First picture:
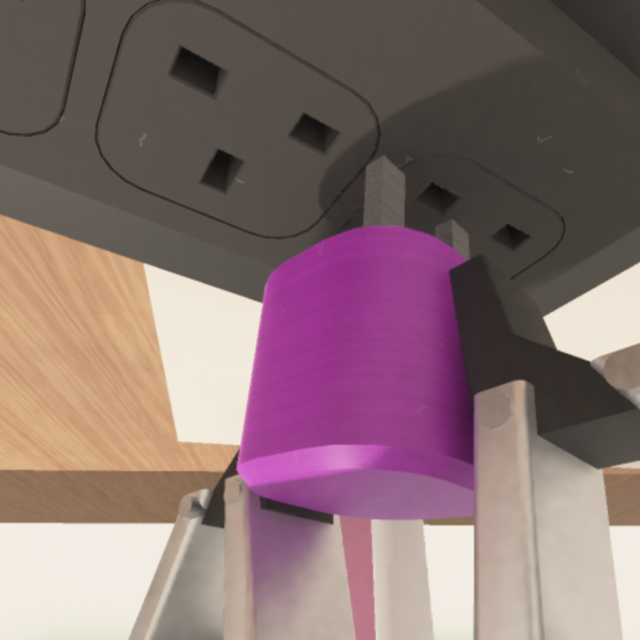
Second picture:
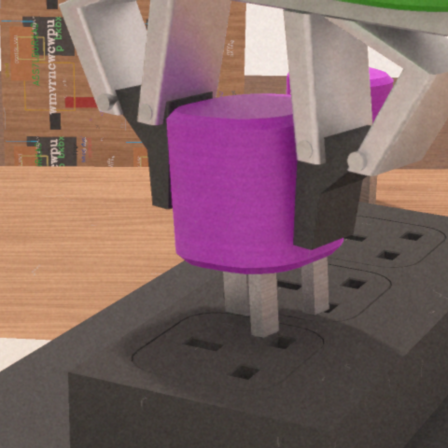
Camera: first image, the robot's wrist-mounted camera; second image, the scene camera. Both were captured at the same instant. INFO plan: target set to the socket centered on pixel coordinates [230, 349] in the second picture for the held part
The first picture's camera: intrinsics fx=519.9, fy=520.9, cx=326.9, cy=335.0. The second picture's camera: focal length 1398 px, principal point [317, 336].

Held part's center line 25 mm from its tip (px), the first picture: [380, 324]
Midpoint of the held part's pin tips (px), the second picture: [263, 317]
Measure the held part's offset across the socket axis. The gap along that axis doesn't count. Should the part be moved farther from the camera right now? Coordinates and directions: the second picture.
No
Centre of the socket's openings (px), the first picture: [445, 244]
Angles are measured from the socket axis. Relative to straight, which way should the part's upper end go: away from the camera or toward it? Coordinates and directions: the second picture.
Its upper end should go toward the camera.
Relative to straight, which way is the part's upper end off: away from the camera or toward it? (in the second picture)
Its upper end is off away from the camera.
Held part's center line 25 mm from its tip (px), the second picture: [258, 226]
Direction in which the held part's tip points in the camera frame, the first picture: [0.08, -0.88, 0.46]
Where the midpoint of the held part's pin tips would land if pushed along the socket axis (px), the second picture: [262, 326]
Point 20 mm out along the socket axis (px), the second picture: [231, 276]
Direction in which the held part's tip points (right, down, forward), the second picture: [0.03, 0.95, 0.32]
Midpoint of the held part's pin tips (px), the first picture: [383, 220]
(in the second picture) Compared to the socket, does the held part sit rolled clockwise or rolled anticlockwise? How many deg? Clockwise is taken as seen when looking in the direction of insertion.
14° clockwise
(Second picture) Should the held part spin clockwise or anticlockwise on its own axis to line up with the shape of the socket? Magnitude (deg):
14° anticlockwise
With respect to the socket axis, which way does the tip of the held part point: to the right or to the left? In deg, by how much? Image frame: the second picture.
4° right
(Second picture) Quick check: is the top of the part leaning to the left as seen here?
Yes.
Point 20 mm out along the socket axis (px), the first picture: [456, 317]
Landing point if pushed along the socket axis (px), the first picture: [382, 211]
